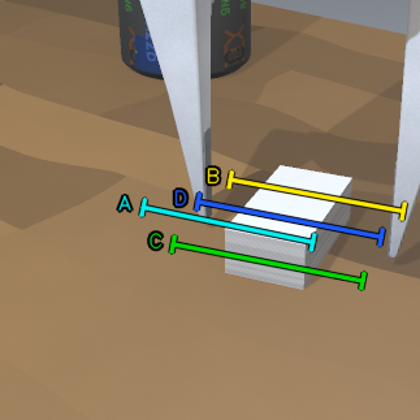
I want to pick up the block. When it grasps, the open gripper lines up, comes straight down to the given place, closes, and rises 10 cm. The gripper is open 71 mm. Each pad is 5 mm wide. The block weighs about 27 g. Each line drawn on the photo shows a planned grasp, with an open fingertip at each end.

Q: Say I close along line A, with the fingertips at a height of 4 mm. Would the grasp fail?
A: Yes
